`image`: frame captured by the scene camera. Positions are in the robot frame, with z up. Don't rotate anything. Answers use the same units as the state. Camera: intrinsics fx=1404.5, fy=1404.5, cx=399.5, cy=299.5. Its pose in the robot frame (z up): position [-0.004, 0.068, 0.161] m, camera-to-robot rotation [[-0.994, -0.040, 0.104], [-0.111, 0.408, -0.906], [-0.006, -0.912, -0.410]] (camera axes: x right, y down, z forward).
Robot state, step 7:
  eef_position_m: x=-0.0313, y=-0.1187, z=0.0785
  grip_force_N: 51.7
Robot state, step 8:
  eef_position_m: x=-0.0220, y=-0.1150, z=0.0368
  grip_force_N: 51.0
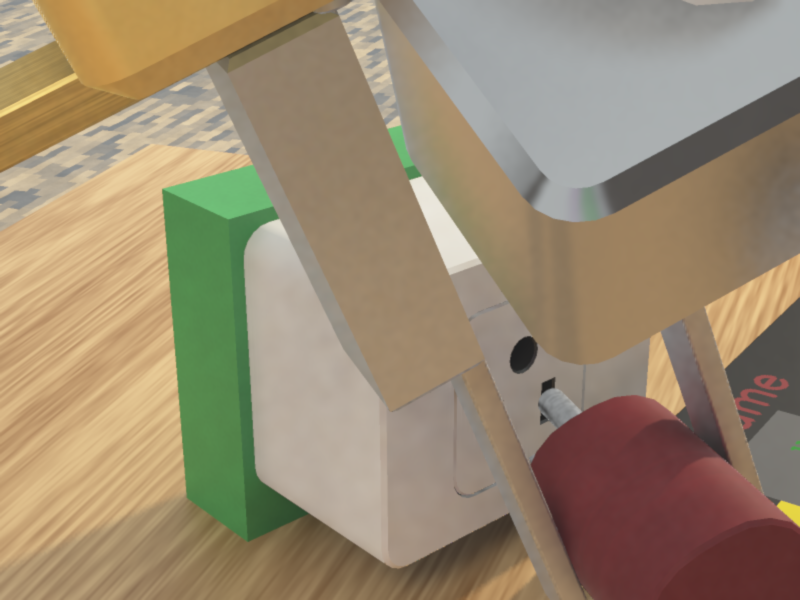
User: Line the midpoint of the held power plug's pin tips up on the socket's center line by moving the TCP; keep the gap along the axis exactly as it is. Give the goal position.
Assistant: x=-0.0218, y=-0.1147, z=0.0412

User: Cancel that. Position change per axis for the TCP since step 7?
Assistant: x=0.0093, y=0.0037, z=-0.0417

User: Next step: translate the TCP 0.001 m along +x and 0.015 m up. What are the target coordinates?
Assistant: x=-0.0210, y=-0.1150, z=0.0518

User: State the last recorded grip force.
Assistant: 51.0 N
